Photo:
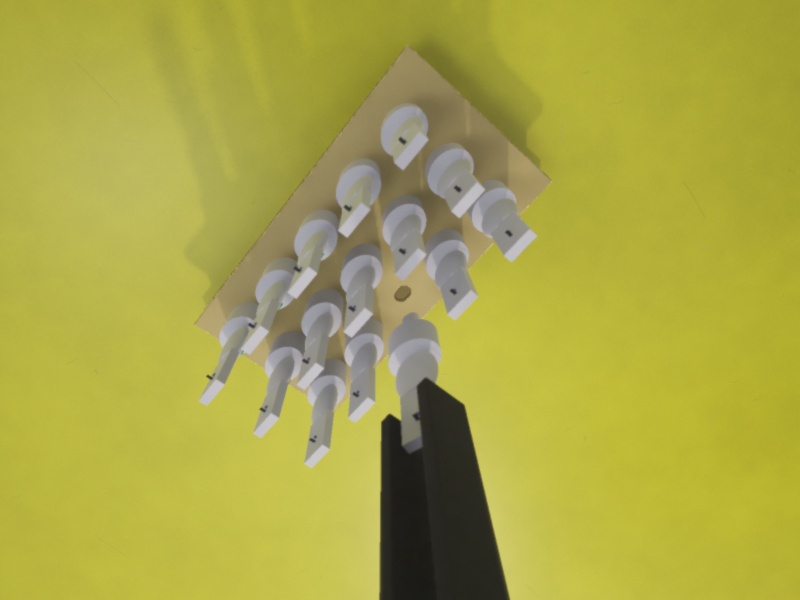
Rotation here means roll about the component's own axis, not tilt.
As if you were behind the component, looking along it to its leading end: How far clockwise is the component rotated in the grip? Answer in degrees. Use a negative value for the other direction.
17
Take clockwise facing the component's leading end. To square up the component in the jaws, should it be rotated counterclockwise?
No
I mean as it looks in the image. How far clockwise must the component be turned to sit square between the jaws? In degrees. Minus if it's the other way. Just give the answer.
-17
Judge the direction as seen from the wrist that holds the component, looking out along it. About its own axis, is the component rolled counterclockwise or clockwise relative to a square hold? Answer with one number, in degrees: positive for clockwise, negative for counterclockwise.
17
